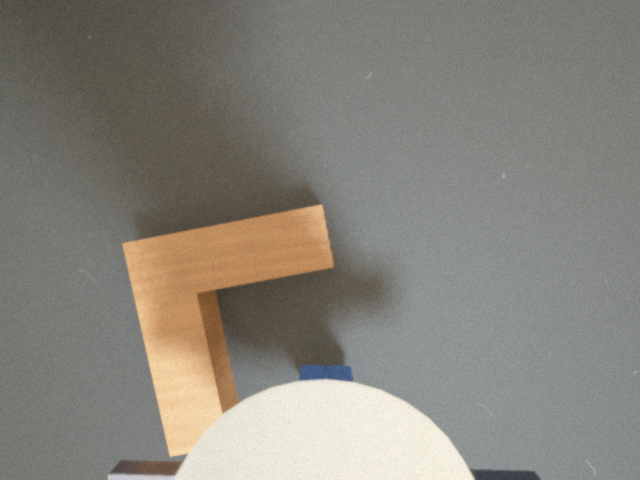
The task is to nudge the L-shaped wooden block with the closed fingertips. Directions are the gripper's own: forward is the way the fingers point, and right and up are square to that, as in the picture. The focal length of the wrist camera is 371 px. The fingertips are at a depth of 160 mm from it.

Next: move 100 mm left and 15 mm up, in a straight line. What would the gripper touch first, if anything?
The L-shaped wooden block

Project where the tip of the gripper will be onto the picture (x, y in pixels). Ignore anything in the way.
(96, 339)

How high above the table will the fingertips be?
9 mm
